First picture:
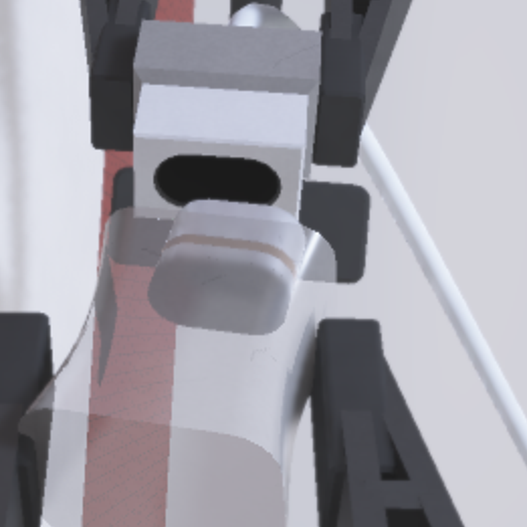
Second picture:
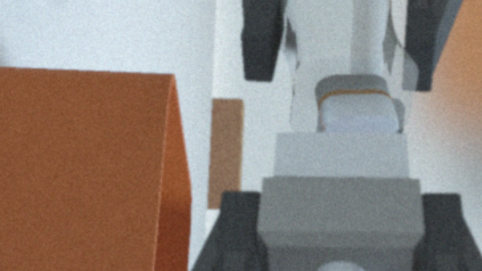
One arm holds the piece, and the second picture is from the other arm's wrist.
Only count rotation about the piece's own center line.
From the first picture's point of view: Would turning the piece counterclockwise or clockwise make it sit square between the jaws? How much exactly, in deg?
Clockwise, 6.0°
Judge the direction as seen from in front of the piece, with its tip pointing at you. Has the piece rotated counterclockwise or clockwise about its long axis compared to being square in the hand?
Clockwise
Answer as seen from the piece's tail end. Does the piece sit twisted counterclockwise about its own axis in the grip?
Yes
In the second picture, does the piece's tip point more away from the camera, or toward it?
Toward
